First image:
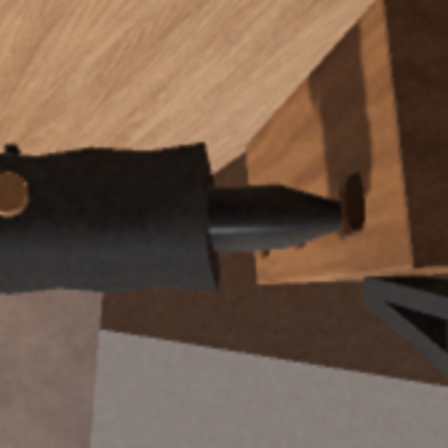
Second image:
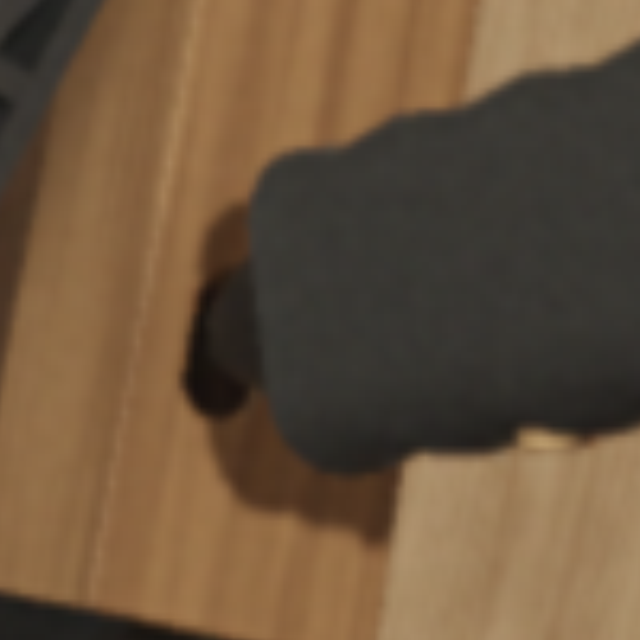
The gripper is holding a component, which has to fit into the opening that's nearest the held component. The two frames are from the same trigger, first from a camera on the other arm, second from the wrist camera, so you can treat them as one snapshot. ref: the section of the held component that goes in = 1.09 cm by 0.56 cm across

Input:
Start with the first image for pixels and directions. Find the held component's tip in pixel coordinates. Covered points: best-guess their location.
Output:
(340, 215)
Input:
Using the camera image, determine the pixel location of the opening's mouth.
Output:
(351, 201)
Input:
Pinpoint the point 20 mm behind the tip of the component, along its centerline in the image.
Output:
(156, 221)
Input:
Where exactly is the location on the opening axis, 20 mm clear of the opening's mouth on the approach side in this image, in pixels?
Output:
(166, 211)
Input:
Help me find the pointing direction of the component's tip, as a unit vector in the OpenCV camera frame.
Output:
[0.97, -0.05, -0.25]
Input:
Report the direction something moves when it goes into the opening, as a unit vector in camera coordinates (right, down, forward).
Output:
[0.99, -0.06, -0.10]
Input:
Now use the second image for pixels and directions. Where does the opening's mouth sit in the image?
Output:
(227, 346)
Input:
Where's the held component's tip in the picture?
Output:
(220, 336)
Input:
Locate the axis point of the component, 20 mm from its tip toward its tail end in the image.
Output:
(388, 295)
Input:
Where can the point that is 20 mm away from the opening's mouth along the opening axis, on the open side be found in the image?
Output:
(380, 348)
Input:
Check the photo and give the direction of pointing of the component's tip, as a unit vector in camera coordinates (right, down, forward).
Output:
[-0.43, 0.25, 0.87]
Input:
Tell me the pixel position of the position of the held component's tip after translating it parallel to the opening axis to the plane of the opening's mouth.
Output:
(212, 336)
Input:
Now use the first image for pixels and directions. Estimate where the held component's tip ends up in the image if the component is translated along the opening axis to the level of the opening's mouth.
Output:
(352, 215)
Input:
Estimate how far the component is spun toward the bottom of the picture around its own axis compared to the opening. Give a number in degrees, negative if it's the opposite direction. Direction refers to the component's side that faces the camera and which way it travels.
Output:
-13
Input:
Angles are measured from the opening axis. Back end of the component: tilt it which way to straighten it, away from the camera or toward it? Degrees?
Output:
Toward the camera, 9°
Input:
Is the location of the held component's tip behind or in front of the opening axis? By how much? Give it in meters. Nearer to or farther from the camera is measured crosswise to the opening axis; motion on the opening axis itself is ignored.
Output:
0.0004 m behind
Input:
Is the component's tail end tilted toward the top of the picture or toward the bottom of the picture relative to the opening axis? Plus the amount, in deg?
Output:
1° up
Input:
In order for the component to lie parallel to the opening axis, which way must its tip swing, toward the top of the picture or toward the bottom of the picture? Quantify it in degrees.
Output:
1° up
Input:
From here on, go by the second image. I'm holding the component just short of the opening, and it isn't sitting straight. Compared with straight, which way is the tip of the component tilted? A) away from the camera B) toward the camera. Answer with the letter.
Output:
B
